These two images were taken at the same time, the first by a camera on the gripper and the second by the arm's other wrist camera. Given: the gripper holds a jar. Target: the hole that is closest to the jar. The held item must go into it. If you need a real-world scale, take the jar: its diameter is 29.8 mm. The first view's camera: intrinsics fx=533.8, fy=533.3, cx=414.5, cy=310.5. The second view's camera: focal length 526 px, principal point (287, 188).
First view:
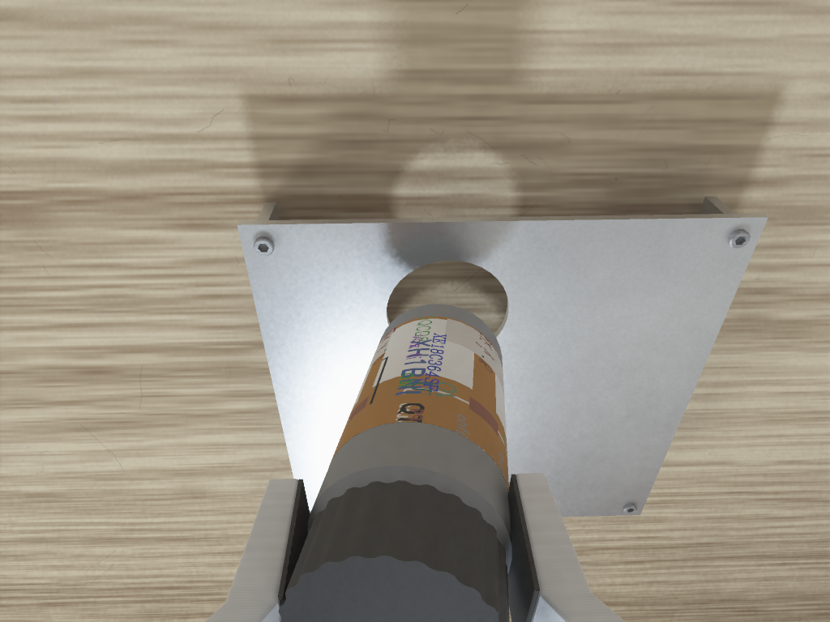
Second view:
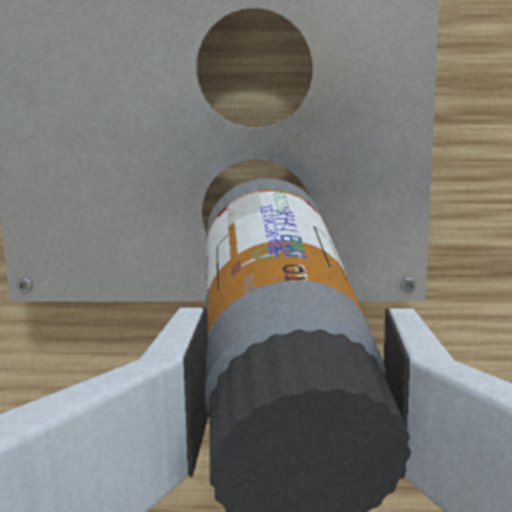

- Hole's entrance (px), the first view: (447, 313)
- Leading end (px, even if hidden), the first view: (439, 357)
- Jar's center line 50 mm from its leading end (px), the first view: (413, 510)
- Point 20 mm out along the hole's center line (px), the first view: (453, 363)
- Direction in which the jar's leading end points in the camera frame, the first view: [0.12, -0.40, 0.91]
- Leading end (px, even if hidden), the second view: (264, 228)
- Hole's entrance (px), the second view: (256, 214)
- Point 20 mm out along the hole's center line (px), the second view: (251, 233)
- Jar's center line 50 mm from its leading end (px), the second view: (290, 360)
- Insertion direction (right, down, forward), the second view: [0.01, -0.19, 0.98]
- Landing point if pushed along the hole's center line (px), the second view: (267, 213)
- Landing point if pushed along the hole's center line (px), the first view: (435, 314)
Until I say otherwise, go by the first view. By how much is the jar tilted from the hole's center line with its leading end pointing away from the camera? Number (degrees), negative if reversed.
+13
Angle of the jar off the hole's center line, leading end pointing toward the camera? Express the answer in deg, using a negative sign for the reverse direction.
-13
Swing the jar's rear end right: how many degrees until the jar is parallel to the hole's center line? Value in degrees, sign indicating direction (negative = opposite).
+7
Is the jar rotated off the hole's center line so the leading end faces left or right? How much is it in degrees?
Right, 7 degrees
